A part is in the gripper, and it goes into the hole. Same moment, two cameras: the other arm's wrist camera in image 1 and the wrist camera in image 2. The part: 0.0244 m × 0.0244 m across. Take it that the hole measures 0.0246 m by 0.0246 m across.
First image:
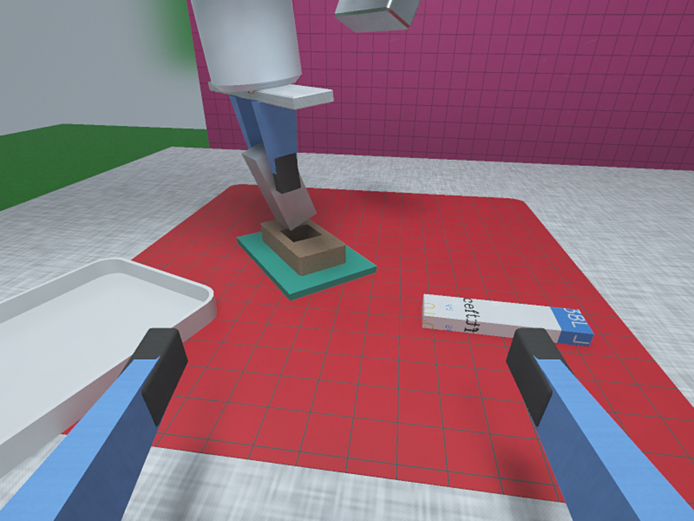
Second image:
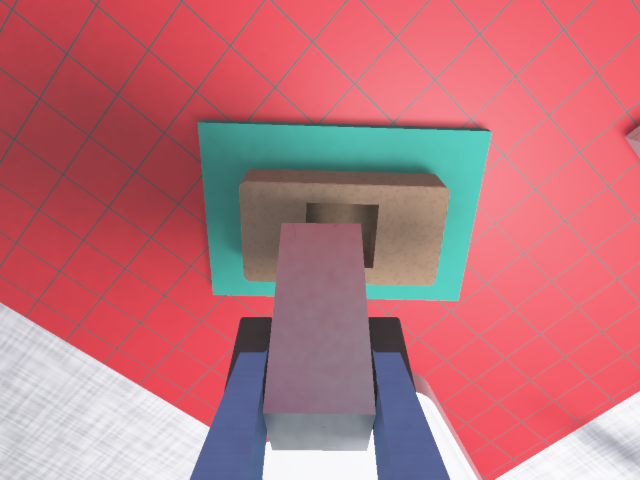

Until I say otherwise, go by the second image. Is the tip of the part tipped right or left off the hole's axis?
Right

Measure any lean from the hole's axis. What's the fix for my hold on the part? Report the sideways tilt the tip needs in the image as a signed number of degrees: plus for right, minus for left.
-2°

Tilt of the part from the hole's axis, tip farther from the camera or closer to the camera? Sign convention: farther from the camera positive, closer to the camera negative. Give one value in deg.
-22

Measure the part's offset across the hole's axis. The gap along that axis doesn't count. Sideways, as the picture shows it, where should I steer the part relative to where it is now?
Further right

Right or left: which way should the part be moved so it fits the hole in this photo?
right
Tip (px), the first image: (296, 216)
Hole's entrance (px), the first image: (300, 232)
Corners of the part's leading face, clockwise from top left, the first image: (276, 220), (301, 204), (316, 213), (290, 230)
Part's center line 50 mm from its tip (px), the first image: (268, 158)
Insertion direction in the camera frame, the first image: [-0.01, 0.88, 0.47]
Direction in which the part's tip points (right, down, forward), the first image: [0.30, 0.73, 0.62]
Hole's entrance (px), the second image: (340, 236)
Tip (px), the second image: (321, 249)
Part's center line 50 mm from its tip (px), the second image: (319, 399)
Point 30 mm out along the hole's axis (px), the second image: (345, 280)
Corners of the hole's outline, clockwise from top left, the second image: (306, 202), (379, 204), (373, 268), (305, 266)
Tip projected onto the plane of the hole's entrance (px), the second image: (321, 235)
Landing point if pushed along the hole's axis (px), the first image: (296, 229)
